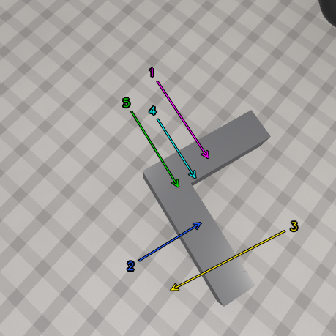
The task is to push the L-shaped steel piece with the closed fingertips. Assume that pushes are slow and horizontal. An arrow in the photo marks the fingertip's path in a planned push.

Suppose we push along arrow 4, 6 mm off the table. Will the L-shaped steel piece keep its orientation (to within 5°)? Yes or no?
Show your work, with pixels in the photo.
The push goes from [157, 119] to [195, 177].
In the photo, it goes mostly down.
The center of mass is at [204, 194].
The push's line passes through the center of mass.
Pushing down, through the center of mass, slides it with almost no turn.
Answer: Yes
